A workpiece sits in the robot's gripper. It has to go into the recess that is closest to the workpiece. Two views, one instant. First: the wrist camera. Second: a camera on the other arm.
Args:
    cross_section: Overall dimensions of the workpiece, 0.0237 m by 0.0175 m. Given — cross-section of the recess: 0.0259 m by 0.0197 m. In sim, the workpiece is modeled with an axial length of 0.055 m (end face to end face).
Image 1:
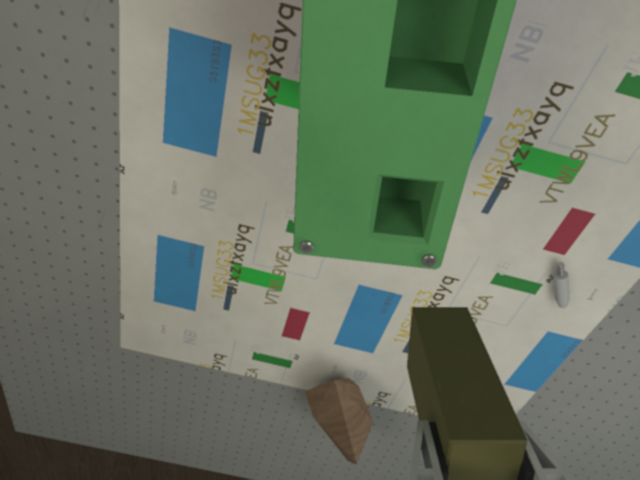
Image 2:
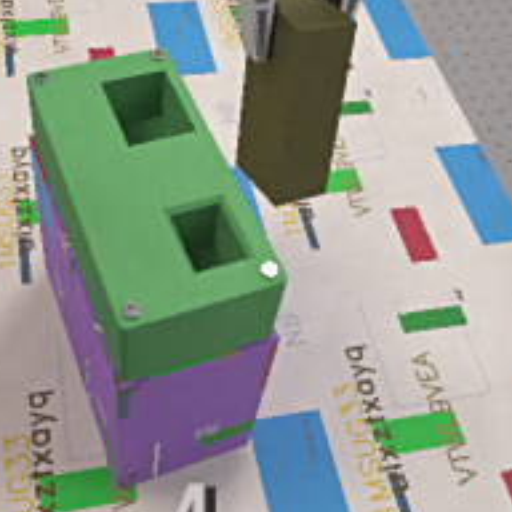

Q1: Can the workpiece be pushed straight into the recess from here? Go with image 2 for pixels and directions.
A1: Not yet. Swing the workpiece's rear end 3.2 degrees right and 14.3 degrees towards the camera, pivoting on its tip. Twist it 4.2 degrees clockwise, as seen from its rear end. Move the workpiece 19.4 mm left and 8.4 mm away from the camera. Then push it straight in.
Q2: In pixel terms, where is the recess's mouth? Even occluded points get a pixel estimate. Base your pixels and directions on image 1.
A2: (403, 211)
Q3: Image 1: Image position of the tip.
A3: (435, 336)
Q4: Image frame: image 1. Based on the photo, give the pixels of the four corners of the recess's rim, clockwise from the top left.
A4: (382, 179), (437, 185), (423, 241), (372, 235)
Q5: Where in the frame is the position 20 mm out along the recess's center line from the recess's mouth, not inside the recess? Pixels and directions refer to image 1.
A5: (405, 246)
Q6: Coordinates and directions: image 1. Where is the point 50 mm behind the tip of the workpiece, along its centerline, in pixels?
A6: (476, 461)
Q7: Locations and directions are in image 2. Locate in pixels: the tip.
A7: (279, 180)
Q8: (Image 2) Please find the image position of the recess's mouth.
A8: (208, 233)
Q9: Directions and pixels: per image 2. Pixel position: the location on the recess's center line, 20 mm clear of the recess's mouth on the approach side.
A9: (213, 196)
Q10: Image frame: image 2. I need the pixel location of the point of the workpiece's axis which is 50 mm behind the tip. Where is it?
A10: (301, 24)
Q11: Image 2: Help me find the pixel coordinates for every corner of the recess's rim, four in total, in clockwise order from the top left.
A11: (169, 212), (220, 198), (248, 254), (195, 269)
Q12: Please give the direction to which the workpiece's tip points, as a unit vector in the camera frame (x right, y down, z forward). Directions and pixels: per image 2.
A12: [-0.07, 0.80, 0.60]
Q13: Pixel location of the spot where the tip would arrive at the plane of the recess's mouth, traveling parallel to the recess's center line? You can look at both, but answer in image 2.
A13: (260, 262)
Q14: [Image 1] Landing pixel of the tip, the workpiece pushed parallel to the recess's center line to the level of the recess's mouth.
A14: (427, 250)
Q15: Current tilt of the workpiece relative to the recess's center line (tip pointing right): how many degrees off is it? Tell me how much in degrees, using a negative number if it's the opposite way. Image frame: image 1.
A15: -7.6
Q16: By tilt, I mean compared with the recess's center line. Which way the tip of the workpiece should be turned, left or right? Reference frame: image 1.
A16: It should be turned to the right.
